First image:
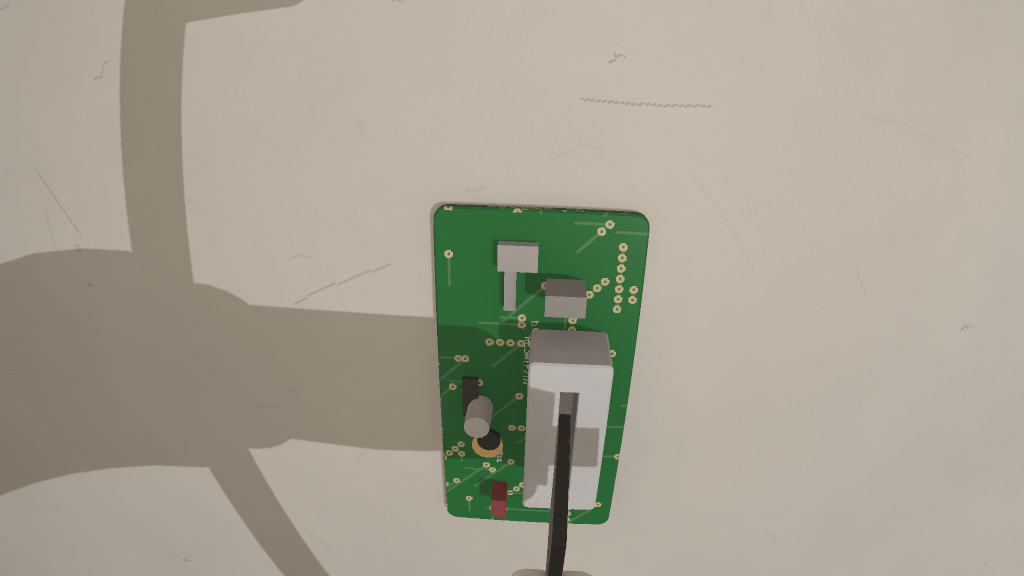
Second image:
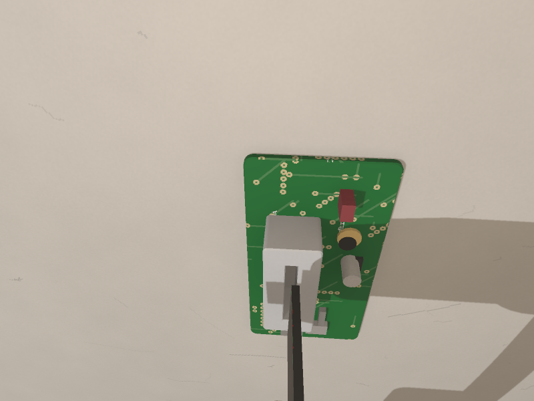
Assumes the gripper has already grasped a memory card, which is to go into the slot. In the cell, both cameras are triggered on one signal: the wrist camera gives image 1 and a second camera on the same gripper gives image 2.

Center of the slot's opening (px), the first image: (564, 444)
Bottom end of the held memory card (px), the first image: (560, 463)
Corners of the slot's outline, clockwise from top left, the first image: (560, 392), (578, 393), (568, 490), (552, 489)
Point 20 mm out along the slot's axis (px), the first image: (565, 515)
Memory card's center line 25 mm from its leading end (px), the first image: (554, 560)
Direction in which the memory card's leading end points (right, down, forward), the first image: [0.10, -0.39, 0.92]
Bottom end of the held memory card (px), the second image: (292, 311)
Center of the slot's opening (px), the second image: (290, 295)
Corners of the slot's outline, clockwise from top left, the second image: (285, 266), (298, 266), (293, 320), (282, 319)
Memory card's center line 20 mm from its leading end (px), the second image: (294, 382)
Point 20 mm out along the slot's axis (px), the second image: (288, 360)
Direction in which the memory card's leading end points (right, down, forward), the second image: [0.03, -0.63, 0.78]
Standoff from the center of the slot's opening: 5.6 mm
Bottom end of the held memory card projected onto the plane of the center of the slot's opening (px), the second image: (293, 295)
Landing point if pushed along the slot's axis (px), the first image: (560, 445)
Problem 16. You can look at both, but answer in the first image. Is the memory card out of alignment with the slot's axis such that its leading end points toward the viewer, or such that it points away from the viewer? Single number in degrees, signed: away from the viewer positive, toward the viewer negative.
0
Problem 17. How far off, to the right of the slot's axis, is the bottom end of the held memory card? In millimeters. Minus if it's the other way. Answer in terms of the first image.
-1.0
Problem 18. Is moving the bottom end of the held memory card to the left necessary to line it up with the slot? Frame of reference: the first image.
No
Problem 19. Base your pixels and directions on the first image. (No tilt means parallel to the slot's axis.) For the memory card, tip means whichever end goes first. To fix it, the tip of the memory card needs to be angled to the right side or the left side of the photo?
It needs to be angled to the left side.
